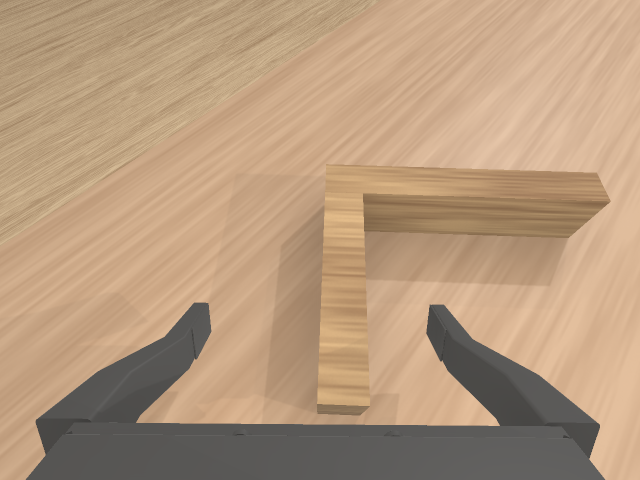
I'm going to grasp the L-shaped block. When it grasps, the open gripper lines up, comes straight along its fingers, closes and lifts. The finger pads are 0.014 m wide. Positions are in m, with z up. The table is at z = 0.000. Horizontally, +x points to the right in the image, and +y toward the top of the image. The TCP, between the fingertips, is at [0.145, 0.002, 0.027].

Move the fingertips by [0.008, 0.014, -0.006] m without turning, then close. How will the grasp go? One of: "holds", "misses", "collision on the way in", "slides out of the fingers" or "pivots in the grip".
holds

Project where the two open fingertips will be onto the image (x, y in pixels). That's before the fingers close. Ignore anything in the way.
[237, 291] and [437, 293]

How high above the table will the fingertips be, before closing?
0.021 m
